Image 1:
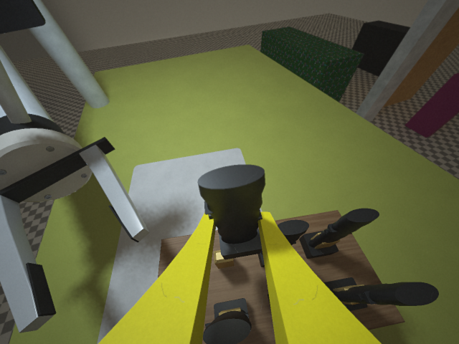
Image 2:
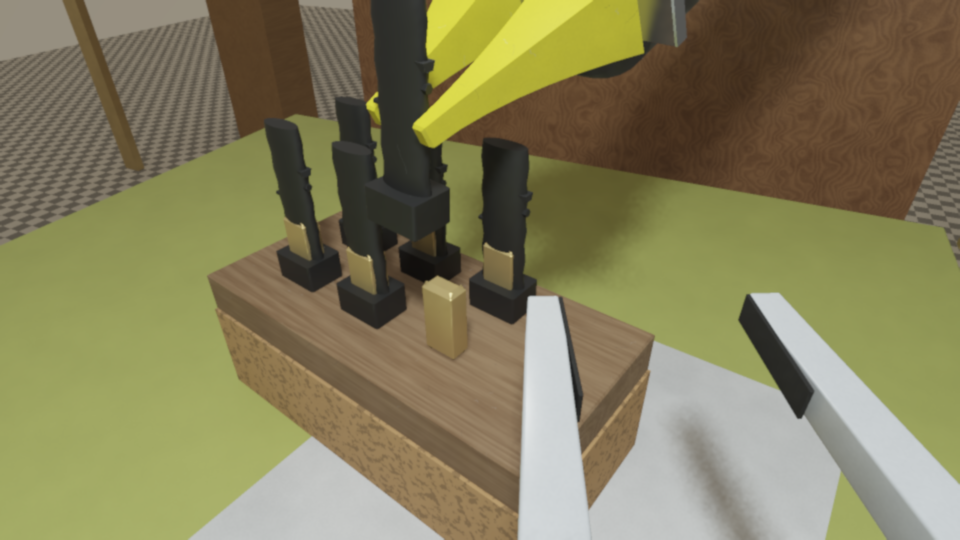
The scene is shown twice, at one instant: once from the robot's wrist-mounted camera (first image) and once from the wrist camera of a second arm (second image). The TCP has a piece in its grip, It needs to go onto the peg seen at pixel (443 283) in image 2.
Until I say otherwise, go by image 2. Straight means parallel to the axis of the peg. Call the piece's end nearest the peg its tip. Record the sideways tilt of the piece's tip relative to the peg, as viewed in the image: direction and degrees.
Left, 2°
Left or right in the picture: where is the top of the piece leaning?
Right
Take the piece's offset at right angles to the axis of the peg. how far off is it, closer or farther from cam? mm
farther, 8.0 mm
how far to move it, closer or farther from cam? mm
closer, 8.0 mm
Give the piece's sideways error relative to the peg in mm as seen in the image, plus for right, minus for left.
-11.0 mm
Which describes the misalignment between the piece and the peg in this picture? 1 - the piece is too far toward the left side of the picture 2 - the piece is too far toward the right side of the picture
1
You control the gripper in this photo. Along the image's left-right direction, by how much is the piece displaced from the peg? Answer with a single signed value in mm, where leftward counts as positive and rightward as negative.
+11.0 mm
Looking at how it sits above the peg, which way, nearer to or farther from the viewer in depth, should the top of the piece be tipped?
Away from the viewer
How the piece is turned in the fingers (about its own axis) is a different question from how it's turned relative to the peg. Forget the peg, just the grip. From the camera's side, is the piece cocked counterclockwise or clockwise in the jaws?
counterclockwise
